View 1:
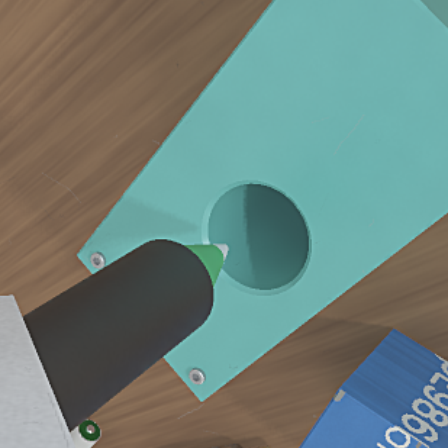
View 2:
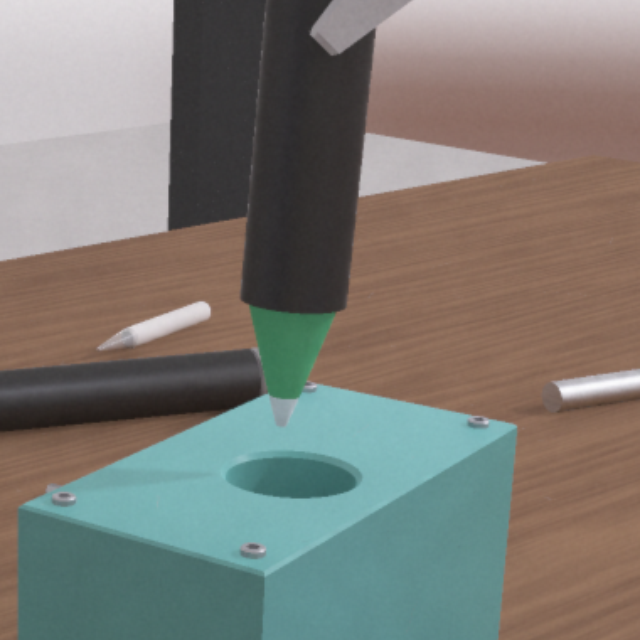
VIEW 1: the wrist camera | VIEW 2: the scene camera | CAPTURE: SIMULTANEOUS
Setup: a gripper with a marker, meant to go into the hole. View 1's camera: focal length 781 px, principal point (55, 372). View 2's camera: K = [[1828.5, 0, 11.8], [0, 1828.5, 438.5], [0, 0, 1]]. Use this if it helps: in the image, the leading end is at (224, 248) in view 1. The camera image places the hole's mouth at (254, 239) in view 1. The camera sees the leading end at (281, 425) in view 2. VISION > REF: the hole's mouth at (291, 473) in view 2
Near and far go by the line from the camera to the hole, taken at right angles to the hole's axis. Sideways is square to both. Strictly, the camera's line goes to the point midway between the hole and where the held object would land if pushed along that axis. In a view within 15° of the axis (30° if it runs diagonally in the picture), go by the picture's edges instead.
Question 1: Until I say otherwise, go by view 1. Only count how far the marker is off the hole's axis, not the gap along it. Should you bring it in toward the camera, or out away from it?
In toward the camera

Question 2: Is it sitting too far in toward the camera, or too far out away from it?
Too far out away from it

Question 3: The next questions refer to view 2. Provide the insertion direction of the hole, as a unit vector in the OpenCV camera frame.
[0.00, 0.95, 0.32]

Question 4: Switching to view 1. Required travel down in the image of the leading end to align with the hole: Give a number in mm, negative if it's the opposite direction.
1.9

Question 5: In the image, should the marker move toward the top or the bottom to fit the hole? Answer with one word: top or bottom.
bottom

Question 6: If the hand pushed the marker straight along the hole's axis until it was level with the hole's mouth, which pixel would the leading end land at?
(245, 234)

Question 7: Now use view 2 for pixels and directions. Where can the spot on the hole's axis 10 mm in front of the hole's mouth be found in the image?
(293, 419)

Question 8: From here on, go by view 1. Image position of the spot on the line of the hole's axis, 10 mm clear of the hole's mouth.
(229, 256)

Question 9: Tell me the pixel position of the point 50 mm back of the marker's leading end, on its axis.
(77, 351)

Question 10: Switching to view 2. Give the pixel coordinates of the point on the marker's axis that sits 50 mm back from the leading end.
(309, 136)

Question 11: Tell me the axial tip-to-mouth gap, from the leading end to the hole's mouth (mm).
8.6 mm

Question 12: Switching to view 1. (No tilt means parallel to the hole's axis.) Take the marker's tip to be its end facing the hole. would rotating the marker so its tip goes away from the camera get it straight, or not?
no

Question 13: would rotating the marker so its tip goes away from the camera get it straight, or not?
no

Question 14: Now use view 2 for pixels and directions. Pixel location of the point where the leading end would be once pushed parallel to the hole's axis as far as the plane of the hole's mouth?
(278, 472)
